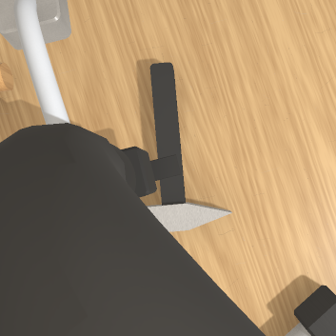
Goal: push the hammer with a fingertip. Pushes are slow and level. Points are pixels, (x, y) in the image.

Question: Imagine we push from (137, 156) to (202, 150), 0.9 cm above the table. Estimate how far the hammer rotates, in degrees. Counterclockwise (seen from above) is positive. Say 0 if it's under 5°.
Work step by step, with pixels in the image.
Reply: In the image, it goes mostly right.
The center of mass is at (171, 209).
The push's line passes above the center of mass.
Pushing right, above the center of mass, turns it clockwise.
Answer: -42
